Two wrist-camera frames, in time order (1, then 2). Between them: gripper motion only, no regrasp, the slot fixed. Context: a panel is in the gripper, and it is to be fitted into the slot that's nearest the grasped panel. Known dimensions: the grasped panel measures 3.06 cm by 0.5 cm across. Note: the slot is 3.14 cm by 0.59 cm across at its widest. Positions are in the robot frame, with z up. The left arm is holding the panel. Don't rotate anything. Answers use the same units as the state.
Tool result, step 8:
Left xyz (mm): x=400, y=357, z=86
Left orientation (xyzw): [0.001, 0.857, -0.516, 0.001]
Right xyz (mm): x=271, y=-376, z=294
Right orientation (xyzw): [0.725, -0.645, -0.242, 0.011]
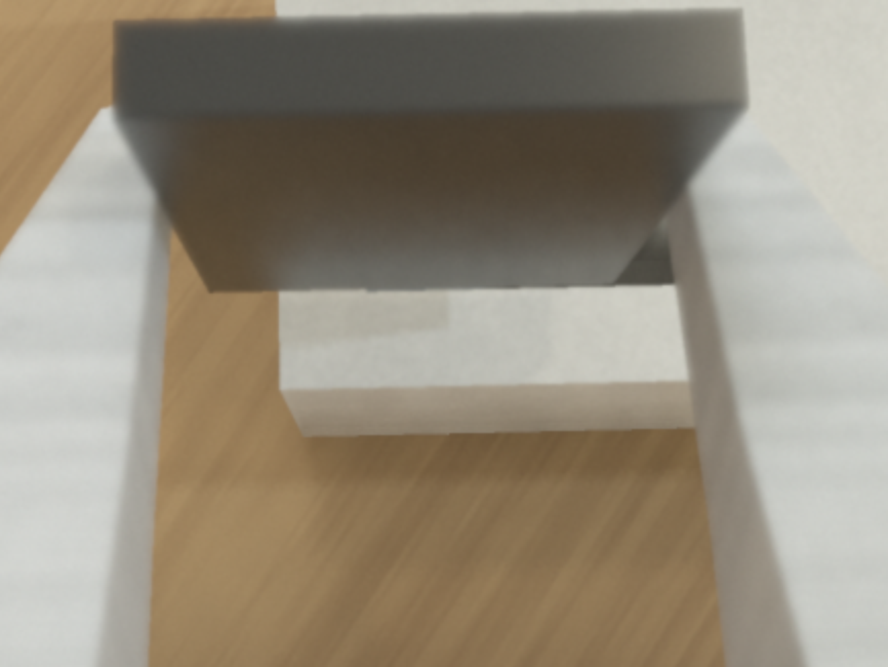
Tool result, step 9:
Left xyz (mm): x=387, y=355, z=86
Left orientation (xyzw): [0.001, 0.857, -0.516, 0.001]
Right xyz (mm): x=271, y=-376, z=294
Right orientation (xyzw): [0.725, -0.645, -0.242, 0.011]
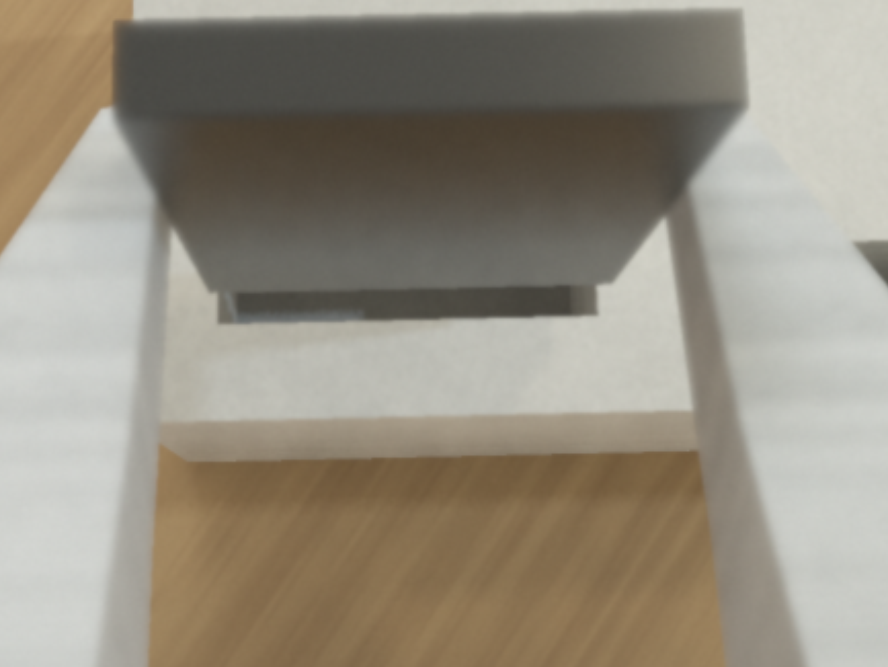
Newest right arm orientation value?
[0.725, -0.645, -0.242, 0.011]
